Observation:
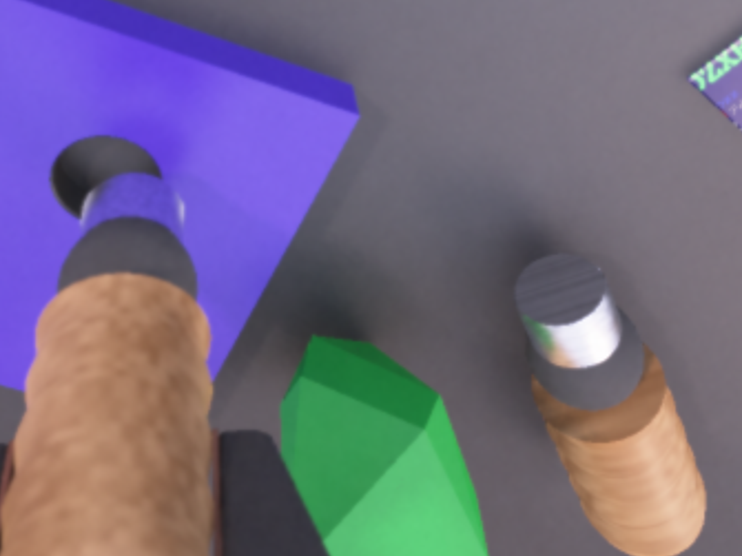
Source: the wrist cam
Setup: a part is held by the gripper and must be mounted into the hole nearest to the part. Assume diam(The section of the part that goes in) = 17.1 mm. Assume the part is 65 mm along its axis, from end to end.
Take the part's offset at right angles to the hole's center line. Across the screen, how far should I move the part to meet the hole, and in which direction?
5.6 mm to the left
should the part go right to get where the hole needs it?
no
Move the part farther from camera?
Yes
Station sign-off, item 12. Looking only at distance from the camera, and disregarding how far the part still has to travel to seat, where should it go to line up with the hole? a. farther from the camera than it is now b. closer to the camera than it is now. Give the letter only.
a
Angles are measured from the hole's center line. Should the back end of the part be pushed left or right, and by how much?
Left, 2°
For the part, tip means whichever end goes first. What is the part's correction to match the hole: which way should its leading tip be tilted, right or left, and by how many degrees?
Right, 2 degrees
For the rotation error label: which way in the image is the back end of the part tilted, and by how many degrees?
Right, 2°
